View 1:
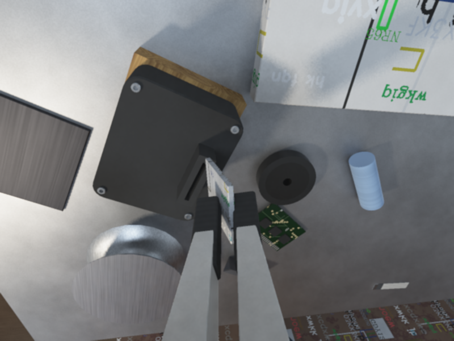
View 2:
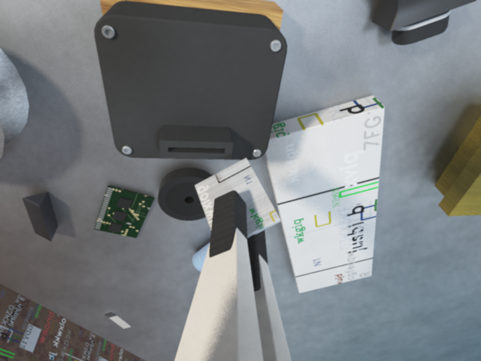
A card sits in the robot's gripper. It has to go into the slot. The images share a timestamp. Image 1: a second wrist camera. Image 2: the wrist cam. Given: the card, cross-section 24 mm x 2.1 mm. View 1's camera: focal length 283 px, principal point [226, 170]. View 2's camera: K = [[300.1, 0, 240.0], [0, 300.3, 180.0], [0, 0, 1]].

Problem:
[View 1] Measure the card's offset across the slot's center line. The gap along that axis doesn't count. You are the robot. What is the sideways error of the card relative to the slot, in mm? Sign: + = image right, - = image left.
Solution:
+6.8 mm
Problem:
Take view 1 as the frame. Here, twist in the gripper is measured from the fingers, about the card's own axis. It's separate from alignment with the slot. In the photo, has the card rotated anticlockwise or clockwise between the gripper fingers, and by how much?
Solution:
It has rotated 7° clockwise between the fingers.
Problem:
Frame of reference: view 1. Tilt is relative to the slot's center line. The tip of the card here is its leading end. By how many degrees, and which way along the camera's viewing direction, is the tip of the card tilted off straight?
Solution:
11° away from the camera
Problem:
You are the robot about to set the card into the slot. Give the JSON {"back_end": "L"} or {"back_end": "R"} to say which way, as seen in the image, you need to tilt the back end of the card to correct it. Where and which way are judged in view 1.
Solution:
{"back_end": "L"}
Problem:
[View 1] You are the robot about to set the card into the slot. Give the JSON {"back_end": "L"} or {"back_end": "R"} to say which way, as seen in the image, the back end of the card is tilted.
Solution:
{"back_end": "R"}
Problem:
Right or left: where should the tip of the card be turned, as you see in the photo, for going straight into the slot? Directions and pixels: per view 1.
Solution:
right
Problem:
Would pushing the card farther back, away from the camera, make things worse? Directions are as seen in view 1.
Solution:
No
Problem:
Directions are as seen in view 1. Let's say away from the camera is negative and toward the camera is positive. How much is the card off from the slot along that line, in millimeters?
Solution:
+7.7 mm
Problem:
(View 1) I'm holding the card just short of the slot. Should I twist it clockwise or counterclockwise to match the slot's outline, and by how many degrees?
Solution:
Clockwise, 28 degrees.
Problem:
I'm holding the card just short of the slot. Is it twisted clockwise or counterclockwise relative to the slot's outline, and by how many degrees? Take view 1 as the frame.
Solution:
Counterclockwise, 28 degrees.
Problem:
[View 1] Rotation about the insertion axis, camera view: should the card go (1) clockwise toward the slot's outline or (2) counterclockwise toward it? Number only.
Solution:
1
